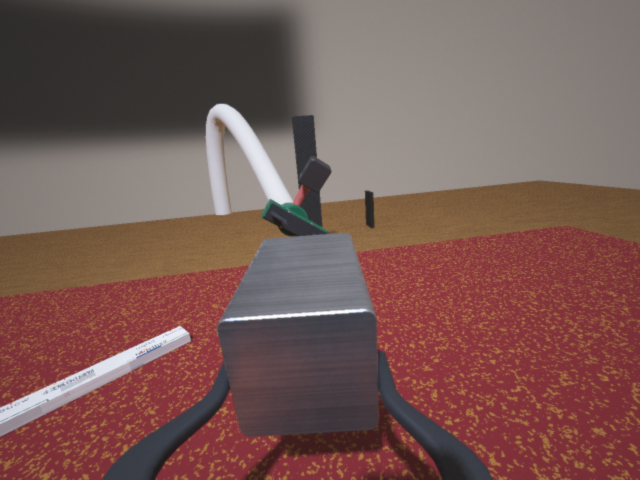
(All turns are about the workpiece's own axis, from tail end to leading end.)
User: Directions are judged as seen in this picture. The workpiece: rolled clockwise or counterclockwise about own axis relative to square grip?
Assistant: Counterclockwise
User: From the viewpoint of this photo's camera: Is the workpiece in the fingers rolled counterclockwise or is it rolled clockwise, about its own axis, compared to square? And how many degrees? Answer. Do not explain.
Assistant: Counterclockwise, 5 degrees
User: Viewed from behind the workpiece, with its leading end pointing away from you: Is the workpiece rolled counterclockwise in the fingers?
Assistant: Yes
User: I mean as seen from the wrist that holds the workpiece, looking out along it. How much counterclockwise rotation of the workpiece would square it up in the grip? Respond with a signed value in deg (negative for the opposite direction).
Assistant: -5
